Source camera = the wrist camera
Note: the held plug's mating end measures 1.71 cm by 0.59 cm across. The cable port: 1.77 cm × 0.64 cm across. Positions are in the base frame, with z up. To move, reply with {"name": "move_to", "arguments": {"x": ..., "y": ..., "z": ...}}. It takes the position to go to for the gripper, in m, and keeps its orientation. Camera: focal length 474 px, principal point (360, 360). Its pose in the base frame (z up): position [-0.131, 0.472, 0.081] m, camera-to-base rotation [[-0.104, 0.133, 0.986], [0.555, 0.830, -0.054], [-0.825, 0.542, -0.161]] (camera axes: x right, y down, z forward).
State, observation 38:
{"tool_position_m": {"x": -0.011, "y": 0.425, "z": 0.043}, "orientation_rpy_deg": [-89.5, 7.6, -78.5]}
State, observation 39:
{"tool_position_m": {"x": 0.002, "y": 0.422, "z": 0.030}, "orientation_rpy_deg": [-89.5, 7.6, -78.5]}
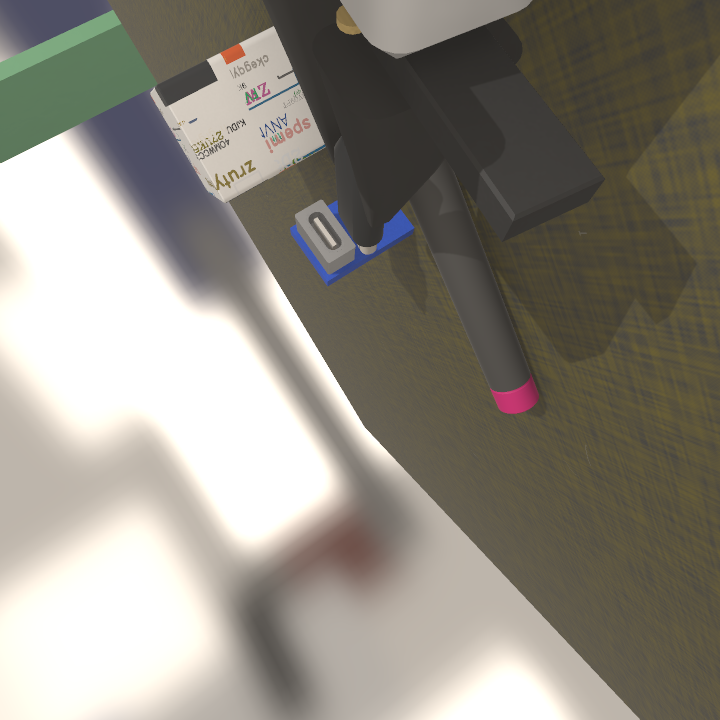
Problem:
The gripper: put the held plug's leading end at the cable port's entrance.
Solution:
{"name": "move_to", "arguments": {"x": 0.021, "y": 0.408, "z": 0.035}}
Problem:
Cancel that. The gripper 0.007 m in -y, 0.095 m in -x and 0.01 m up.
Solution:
{"name": "move_to", "arguments": {"x": -0.093, "y": 0.415, "z": 0.040}}
